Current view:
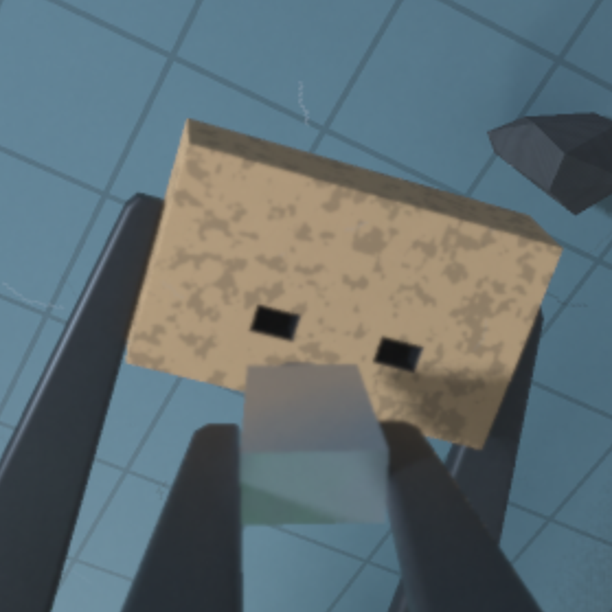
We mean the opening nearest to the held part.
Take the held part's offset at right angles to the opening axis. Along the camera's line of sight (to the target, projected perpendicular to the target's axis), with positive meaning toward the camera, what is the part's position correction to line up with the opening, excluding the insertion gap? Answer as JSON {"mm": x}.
{"mm": 2.6}

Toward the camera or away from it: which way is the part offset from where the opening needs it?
Away

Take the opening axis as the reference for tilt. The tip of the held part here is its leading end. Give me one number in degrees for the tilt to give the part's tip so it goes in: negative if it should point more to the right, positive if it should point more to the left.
+3.2°

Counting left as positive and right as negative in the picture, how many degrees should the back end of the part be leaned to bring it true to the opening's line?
-3.2°

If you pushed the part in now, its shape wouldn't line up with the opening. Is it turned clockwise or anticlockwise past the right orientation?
It's turned anticlockwise past it.

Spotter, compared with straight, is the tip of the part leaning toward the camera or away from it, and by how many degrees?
Toward the camera, 3.0°

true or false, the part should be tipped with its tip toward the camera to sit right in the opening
false

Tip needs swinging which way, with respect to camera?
Away from the camera.

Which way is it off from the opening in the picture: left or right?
Right

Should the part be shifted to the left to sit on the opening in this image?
Yes
